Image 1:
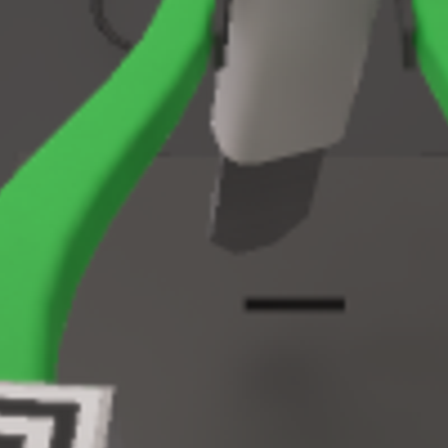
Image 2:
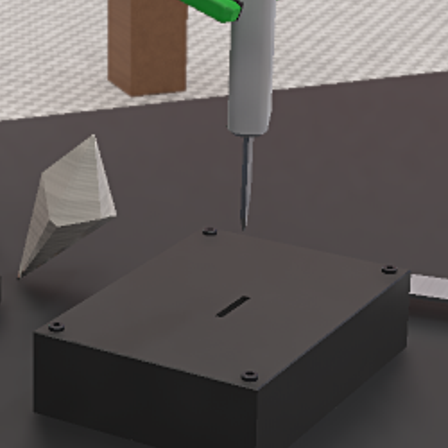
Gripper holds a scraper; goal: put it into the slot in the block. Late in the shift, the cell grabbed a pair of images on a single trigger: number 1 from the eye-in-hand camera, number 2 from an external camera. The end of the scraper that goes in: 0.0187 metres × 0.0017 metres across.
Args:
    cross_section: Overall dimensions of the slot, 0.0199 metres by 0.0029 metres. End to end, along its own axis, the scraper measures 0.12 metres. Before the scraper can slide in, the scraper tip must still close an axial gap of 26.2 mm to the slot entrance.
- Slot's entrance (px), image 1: x=294, y=305
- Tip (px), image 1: x=253, y=247
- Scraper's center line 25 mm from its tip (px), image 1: x=269, y=172
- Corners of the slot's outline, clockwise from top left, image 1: x=244, y=298, x=343, y=298, x=344, y=311, x=244, y=311
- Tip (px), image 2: x=244, y=225
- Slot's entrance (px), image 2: x=232, y=306
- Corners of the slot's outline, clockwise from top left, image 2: x=214, y=315, x=243, y=295, x=250, y=297, x=222, y=317
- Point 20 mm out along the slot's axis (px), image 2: x=234, y=249
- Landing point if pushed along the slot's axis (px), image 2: x=242, y=299
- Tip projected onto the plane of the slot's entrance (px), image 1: x=259, y=305
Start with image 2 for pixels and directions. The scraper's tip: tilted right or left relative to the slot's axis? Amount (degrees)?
0.5° left
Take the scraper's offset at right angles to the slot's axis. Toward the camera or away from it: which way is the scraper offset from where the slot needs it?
Away
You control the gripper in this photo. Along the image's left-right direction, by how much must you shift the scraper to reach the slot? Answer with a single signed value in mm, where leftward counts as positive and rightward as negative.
+3.1 mm
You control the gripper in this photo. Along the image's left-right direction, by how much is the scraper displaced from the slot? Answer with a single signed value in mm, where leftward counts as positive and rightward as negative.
-3.1 mm
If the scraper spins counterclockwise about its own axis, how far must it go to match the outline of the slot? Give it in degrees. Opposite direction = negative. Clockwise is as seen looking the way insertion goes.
-22.3
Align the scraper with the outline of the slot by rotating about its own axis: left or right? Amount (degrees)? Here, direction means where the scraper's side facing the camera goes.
22.3° left
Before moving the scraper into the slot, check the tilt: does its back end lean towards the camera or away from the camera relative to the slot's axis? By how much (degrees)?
9.6° towards
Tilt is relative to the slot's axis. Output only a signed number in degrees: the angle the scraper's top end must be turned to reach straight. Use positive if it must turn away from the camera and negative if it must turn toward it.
9.6
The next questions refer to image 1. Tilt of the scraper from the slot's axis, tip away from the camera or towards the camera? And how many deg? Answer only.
4.2° towards
